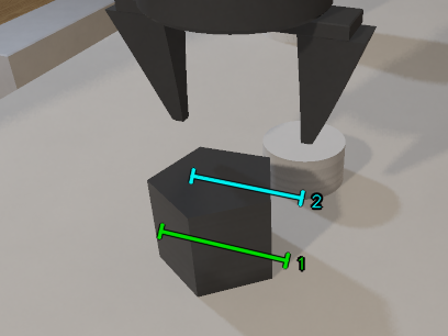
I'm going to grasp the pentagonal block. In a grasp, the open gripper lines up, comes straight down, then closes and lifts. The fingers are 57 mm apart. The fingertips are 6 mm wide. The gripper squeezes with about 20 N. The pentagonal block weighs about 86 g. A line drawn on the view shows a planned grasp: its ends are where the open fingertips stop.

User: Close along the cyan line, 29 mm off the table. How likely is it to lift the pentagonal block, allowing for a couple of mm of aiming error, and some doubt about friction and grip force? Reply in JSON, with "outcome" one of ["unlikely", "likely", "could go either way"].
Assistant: {"outcome": "likely"}
